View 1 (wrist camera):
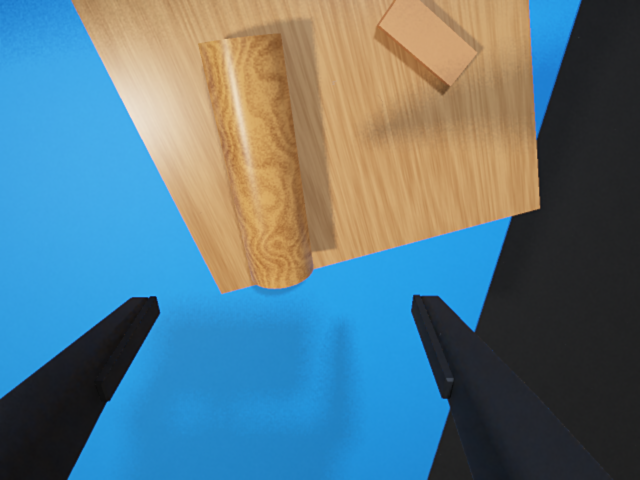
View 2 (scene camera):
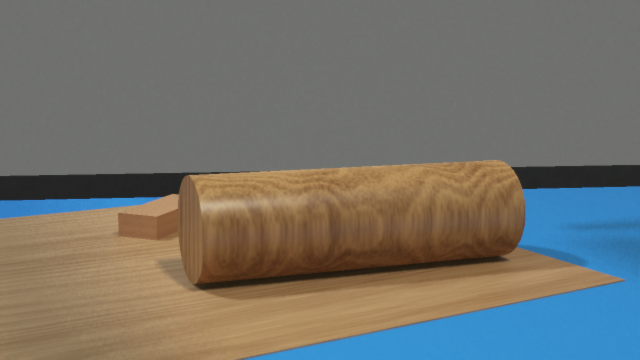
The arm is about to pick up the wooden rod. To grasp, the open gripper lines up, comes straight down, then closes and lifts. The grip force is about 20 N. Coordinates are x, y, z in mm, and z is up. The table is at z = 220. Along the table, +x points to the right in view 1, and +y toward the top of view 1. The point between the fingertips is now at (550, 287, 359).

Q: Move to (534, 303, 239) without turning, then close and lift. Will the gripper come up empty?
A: No.

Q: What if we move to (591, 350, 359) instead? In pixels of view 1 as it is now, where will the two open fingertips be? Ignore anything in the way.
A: (281, 90) and (608, 89)

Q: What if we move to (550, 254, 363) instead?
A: (172, 389) and (404, 387)

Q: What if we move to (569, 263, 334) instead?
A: (240, 314) and (439, 313)

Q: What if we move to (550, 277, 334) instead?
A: (187, 285) and (394, 283)
